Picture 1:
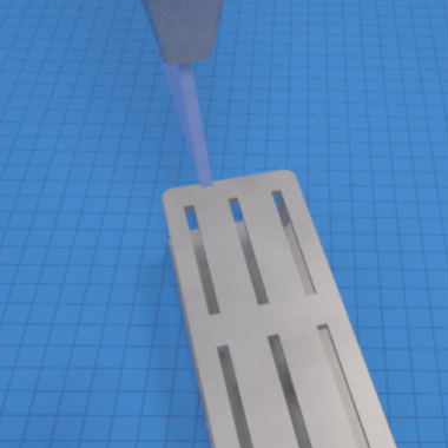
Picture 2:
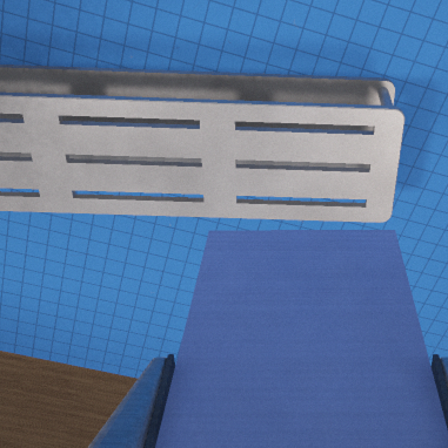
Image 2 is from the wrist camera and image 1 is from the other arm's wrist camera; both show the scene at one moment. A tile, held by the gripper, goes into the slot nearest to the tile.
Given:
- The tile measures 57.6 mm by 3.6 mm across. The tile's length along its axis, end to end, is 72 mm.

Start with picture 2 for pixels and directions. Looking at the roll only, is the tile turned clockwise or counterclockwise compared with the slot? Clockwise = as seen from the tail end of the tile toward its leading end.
counterclockwise
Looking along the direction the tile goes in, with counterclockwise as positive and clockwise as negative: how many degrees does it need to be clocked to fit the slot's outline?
-2.2°
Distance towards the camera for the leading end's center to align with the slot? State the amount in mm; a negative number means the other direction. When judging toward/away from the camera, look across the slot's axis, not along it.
0.7
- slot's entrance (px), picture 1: [200, 256]
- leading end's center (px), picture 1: [188, 129]
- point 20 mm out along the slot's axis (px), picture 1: [197, 222]
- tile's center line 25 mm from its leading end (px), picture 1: [176, 69]
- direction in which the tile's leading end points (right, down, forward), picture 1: [0.02, 0.67, 0.74]
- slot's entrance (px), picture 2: [304, 128]
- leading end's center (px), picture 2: [302, 234]
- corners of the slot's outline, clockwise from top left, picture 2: [234, 121], [374, 126], [373, 134], [234, 130]
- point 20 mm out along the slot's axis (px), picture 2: [304, 153]
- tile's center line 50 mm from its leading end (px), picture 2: [303, 365]
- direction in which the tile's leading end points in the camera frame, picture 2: [-0.01, -0.40, 0.92]
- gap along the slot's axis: 67.3 mm
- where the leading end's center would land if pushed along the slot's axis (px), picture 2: [302, 129]
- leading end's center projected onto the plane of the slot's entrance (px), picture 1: [203, 258]
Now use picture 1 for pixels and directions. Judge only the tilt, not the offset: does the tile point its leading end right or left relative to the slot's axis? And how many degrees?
right, 3.5 degrees
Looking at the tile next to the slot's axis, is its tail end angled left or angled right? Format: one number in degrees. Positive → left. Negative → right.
3.5
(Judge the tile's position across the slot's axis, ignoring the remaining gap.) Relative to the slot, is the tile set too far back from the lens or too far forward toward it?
Too far forward toward the lens, 0.9 mm.
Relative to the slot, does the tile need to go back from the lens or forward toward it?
Back from the lens, 0.9 mm.
